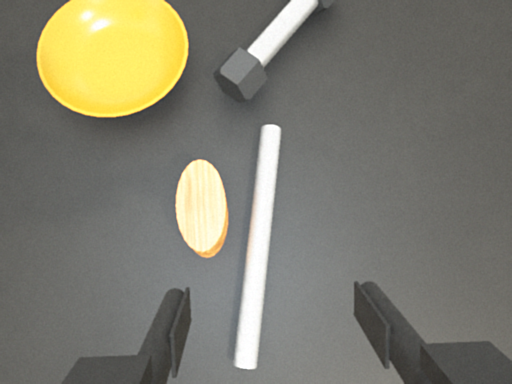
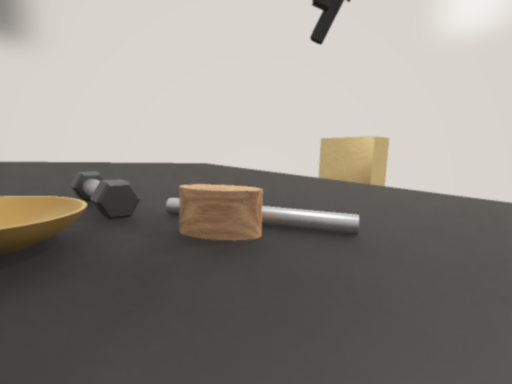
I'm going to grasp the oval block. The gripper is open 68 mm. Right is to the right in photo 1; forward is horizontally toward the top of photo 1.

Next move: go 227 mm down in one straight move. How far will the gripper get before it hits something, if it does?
About 200 mm
